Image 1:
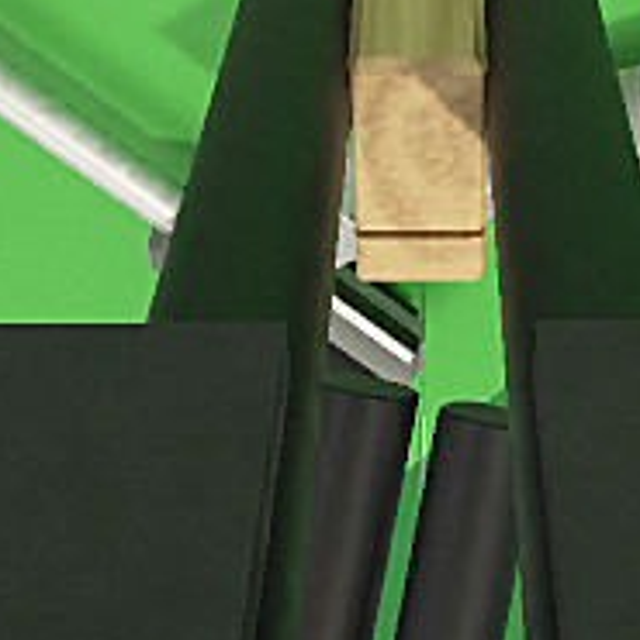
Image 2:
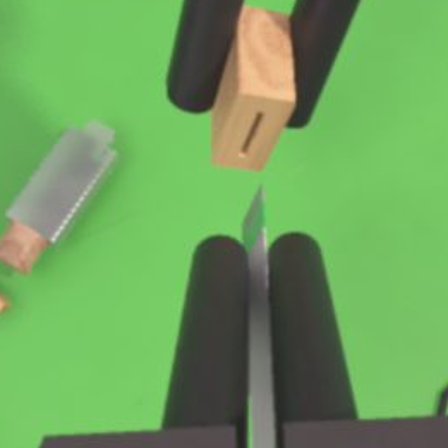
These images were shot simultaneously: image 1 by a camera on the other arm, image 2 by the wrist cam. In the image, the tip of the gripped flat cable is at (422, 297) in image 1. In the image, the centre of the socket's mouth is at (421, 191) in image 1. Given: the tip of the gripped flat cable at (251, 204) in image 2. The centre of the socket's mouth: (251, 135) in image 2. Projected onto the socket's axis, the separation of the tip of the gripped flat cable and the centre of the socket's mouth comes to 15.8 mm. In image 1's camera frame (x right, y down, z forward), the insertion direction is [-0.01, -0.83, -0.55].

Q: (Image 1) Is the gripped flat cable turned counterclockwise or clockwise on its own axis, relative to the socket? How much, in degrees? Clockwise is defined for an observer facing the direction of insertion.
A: 0°
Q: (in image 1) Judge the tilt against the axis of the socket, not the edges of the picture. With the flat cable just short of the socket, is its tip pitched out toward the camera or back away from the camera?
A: Back away from the camera
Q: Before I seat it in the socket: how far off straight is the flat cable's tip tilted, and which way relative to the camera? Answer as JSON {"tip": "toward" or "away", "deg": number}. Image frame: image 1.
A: {"tip": "away", "deg": 4}
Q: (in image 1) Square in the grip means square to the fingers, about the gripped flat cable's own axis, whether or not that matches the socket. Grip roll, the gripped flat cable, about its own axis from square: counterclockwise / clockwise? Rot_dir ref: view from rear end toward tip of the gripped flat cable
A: clockwise
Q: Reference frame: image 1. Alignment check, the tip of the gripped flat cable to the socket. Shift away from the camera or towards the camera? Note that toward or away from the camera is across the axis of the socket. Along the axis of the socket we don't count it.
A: towards
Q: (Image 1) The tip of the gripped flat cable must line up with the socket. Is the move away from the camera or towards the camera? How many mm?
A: towards, 1.8 mm
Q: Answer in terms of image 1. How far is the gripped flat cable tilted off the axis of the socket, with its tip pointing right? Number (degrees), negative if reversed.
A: 1
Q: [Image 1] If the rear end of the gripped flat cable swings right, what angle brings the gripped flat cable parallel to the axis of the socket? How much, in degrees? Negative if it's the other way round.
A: 1
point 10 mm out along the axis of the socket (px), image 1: (422, 267)
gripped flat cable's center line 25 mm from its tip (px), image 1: (422, 472)
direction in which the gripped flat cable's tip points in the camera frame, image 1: [0.00, -0.87, -0.49]
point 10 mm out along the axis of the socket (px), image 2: (253, 175)
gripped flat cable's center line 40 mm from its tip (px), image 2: (261, 390)
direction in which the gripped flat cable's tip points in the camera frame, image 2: [-0.08, -0.87, 0.49]
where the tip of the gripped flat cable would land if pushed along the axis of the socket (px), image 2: (249, 140)
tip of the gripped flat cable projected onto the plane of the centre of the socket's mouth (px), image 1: (420, 179)
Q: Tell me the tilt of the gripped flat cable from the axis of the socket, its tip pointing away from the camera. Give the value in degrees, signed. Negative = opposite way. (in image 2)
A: 4
